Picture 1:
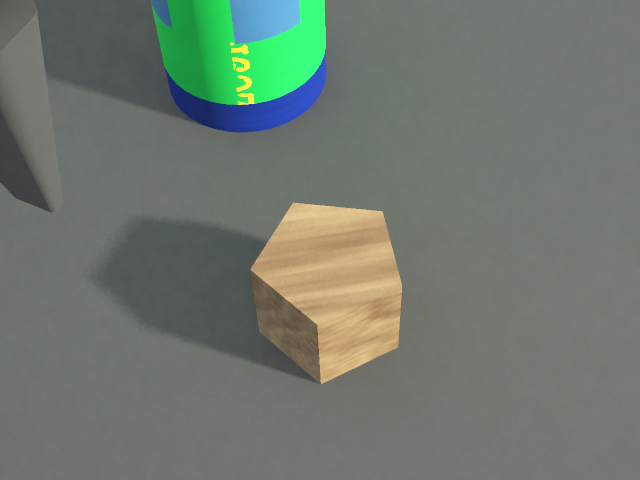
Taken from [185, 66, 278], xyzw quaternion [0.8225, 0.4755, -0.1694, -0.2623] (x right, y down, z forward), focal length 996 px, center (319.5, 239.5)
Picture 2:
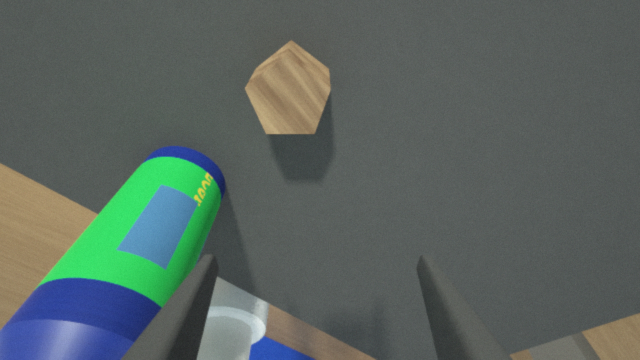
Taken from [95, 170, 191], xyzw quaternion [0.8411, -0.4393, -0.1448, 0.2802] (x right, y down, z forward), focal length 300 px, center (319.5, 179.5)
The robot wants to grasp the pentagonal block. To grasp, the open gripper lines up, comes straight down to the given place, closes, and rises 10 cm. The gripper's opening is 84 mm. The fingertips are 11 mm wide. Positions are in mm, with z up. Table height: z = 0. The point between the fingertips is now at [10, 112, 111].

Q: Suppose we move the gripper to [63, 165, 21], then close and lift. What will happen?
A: The fingers miss it, and close on air.

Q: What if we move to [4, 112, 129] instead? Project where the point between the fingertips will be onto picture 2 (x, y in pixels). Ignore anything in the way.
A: [308, 307]

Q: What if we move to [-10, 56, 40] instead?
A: [366, 223]

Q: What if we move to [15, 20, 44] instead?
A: [430, 227]

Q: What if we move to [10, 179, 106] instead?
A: [161, 182]

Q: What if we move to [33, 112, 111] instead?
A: [351, 230]

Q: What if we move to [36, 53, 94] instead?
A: [447, 250]

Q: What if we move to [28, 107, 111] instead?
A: [353, 242]
